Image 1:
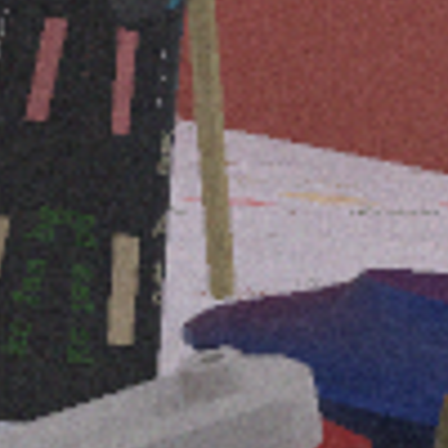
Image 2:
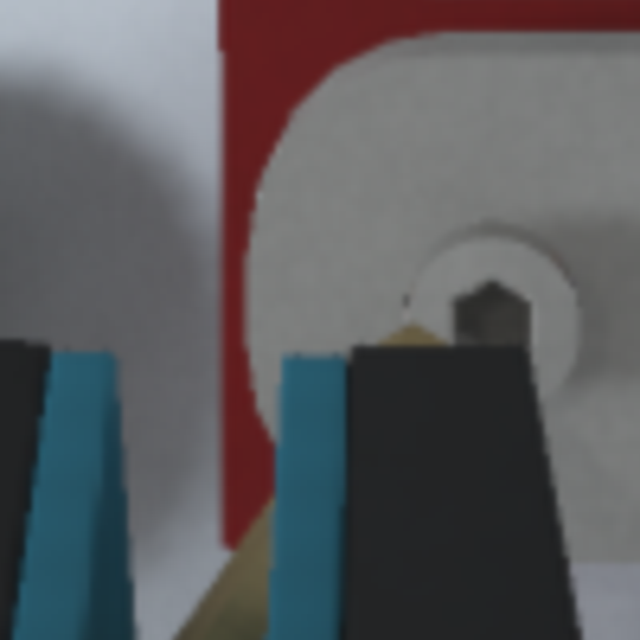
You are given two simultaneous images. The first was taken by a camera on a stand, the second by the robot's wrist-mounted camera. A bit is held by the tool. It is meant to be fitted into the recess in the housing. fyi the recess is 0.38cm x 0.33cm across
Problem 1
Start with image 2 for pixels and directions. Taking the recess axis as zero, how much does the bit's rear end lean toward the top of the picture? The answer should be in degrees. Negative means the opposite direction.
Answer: 0
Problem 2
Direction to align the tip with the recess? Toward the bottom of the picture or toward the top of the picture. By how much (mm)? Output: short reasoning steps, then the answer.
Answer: Tip at (415, 359), recess at (493, 325)
Gap along the axis ≈ 6.5 mm
Pushed straight in, it lands at (416, 325)
Its miss has a component of 1.2 px toward the bottom of the picture
Scale that way ≈ 23.27 px/mm
Offset = 1.2 / 23.27 = 0.1 mm
Final answer: Up, 0.1 mm
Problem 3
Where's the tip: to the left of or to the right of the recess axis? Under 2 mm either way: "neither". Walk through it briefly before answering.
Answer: Tip at (415, 359), recess at (493, 325)
Gap along the axis ≈ 6.5 mm
Pushed straight in, it lands at (416, 325)
Its miss has a component of 77.8 px to the left
Scale that way ≈ 22.99 px/mm
Offset = 77.8 / 22.99 = 3.4 mm
Final answer: Left
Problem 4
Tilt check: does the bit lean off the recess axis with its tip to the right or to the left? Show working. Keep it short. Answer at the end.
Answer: Tip at (415, 359)
30 mm back along its center line: (289, 557)
If it were straight, that would be at (407, 562)
The difference has a component of 119.1 px to the left
At about 30.5 px/mm, that's 119.1 / 30.5 = 3.9 mm
Its rear end leans asin(3.9 / 30) = 7° that way, so its tip points to the right
Final answer: Right
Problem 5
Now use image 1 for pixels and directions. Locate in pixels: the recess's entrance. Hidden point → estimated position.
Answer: (208, 359)
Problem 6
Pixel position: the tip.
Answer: (223, 296)
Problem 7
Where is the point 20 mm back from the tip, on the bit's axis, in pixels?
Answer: (209, 122)
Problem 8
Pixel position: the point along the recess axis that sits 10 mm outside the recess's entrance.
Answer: (191, 276)
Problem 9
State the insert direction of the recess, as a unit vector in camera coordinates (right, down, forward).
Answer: [0.21, 0.87, 0.45]
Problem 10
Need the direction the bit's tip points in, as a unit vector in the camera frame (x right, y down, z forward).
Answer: [0.09, 0.90, 0.42]
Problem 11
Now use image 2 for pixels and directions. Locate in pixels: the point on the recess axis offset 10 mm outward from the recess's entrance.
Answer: (497, 378)
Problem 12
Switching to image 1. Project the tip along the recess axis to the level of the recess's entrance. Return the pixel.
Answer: (233, 350)
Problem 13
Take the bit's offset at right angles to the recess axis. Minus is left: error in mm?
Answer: 3.1 mm
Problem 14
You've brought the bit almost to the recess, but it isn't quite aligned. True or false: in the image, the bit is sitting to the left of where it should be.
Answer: False
